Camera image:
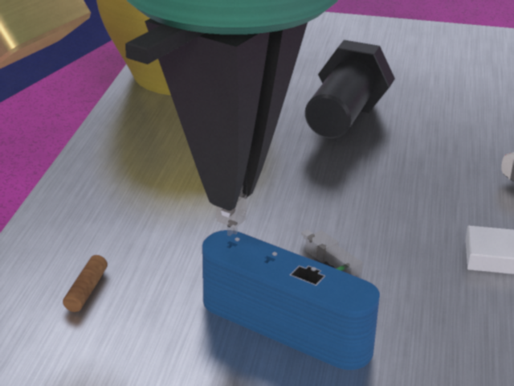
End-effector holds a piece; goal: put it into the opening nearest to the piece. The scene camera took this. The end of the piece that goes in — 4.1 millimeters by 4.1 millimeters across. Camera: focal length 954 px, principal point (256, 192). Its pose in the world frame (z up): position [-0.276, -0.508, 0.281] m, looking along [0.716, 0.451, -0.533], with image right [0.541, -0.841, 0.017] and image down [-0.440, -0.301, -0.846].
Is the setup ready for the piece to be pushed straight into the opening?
Yes. It's lined up and straight, so guide it straight in.

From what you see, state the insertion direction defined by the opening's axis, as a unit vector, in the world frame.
[0.00, 0.00, -1.00]

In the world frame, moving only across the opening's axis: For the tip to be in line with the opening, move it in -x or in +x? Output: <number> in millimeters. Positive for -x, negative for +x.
0.2

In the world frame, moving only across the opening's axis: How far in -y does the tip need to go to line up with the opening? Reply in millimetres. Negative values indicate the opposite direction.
0.0

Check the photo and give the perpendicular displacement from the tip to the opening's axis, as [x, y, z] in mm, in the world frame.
[-0.2, 0.0, 0.0]

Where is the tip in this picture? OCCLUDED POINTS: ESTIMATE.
(231, 233)

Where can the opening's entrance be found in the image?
(230, 245)

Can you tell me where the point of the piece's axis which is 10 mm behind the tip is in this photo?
(231, 214)

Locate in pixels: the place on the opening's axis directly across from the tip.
(230, 233)

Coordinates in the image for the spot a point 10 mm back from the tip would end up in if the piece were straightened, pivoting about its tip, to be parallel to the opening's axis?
(231, 214)

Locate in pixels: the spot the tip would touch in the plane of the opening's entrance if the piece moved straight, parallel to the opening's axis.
(231, 245)
